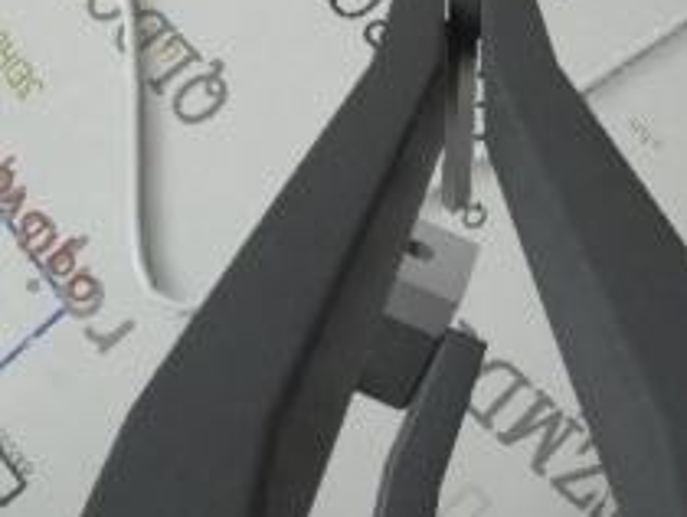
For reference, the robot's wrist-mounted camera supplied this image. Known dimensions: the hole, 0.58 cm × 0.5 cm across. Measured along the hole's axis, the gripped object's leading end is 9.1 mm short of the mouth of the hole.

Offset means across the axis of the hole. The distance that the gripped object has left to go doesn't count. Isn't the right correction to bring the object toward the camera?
Yes

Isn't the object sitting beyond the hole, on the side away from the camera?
Yes

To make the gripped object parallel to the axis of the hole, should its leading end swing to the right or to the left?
Left

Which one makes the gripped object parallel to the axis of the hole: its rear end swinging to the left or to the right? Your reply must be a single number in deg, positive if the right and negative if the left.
19

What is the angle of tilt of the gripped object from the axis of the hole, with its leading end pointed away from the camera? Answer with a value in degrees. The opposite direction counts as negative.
4

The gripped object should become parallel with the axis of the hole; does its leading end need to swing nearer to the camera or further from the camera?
Nearer

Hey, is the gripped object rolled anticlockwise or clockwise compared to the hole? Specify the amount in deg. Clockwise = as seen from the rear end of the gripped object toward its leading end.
Unclear from this view: probably between 21 deg clockwise and 25 deg anticlockwise. I'd look again from closer, or from another side.

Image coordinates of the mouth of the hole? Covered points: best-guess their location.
(418, 249)

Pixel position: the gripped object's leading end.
(456, 204)

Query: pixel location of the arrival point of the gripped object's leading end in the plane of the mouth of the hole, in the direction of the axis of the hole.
(435, 251)
